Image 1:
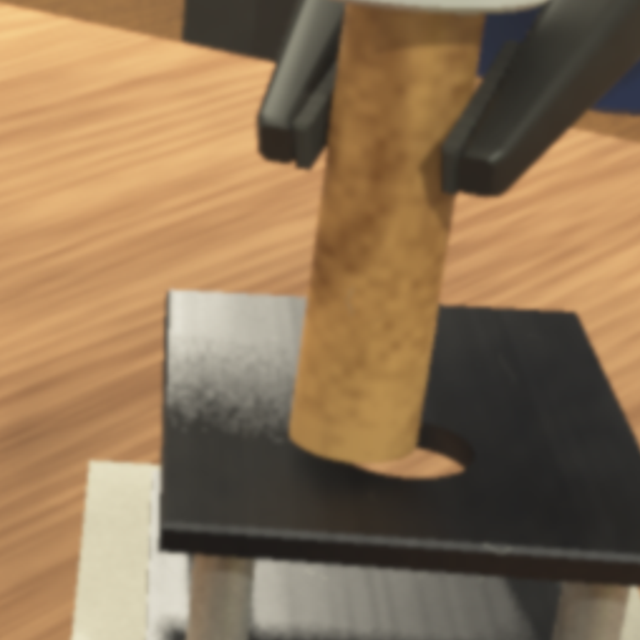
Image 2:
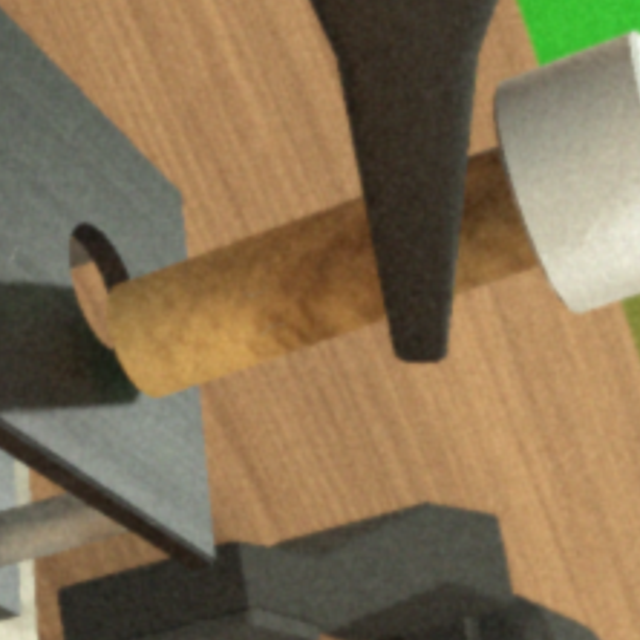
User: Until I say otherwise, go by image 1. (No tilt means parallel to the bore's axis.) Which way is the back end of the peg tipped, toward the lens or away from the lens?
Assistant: Away from the lens
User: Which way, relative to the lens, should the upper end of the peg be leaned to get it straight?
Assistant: Toward the lens
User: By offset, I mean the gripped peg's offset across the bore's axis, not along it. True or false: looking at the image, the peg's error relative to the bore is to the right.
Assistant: False
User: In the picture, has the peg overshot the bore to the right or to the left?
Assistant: It has overshot to the left.
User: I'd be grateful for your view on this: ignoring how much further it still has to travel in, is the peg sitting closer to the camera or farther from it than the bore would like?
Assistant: closer
